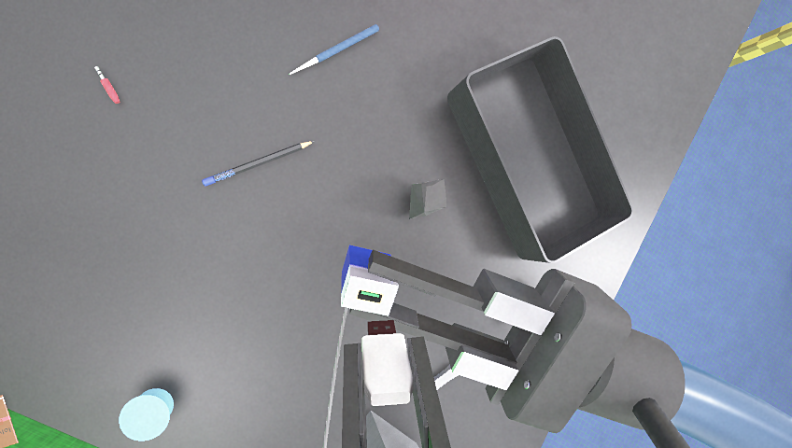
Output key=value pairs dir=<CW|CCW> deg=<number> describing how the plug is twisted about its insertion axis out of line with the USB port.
dir=CCW deg=16.5
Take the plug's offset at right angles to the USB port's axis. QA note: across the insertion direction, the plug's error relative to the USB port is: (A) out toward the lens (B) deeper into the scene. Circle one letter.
A
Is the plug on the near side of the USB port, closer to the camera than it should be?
Yes
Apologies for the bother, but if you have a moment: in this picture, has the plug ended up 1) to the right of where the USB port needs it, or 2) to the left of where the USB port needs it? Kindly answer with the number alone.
1
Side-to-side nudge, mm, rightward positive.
-3.5 mm
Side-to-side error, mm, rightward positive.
3.5 mm
